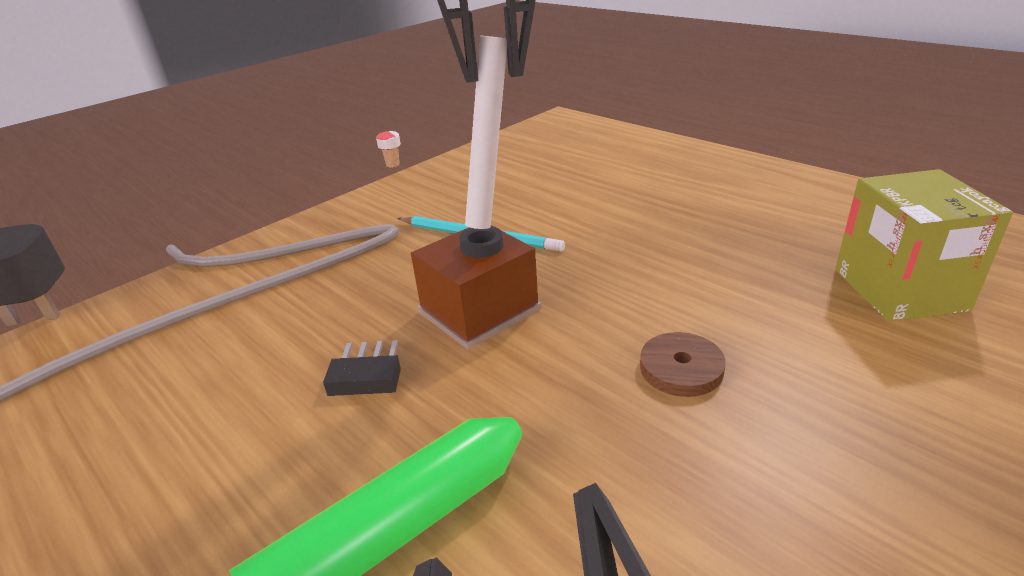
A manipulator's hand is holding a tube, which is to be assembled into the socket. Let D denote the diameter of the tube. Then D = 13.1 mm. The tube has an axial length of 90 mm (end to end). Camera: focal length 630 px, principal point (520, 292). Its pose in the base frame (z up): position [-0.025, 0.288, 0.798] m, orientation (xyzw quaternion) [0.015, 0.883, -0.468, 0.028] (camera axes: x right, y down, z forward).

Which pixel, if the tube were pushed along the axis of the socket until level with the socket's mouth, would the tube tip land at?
(479, 239)

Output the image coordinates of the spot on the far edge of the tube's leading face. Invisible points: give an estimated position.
(477, 222)

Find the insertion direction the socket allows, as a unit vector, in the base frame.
[0.00, 0.00, -1.00]

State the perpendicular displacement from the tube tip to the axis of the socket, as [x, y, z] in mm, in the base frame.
[-0.4, -4.2, 0.0]

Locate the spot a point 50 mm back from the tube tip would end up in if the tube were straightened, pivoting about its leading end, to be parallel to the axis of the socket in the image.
(467, 130)

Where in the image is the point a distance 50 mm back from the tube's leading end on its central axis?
(486, 125)

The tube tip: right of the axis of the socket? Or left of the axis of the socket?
Left

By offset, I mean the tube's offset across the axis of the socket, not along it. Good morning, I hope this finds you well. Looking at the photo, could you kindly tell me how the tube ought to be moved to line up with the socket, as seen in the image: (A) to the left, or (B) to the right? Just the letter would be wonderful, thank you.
B

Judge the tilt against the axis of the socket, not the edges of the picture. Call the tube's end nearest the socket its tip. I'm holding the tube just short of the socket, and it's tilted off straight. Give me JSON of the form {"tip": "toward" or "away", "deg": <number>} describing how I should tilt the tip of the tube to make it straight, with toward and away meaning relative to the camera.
{"tip": "away", "deg": 12.8}

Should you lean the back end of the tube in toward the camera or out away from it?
toward

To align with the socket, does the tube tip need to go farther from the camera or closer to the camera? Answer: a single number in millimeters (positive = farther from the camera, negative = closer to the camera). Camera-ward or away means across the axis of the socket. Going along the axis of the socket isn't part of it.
4.1

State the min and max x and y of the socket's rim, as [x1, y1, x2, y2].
[467, 229, 494, 242]

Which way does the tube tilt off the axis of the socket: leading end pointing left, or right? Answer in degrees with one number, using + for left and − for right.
11.0

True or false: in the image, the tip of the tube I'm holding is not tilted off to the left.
False

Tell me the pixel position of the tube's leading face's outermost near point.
(478, 228)

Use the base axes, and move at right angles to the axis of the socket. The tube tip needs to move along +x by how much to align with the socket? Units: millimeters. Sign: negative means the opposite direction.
-0.4

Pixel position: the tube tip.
(477, 225)
